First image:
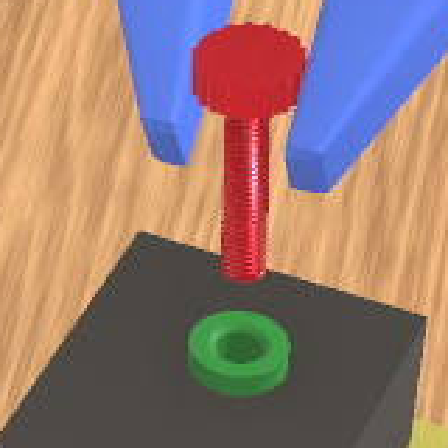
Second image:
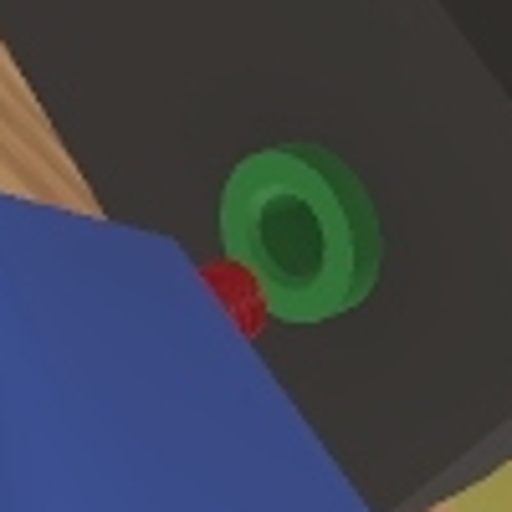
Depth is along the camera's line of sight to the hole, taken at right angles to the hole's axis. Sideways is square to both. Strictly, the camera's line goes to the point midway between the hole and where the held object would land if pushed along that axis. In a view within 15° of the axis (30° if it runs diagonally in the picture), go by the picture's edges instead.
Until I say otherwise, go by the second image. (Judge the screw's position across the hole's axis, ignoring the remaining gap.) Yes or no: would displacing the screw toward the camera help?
No
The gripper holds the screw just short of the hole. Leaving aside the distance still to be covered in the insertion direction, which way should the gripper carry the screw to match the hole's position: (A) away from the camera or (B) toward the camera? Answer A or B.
A
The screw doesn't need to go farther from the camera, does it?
Yes, it does.
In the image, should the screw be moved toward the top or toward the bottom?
Top
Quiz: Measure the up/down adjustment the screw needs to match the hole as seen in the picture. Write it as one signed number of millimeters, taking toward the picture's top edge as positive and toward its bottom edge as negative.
+2.4 mm
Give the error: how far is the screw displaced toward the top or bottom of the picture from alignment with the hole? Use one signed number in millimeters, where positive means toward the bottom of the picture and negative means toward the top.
+2.4 mm
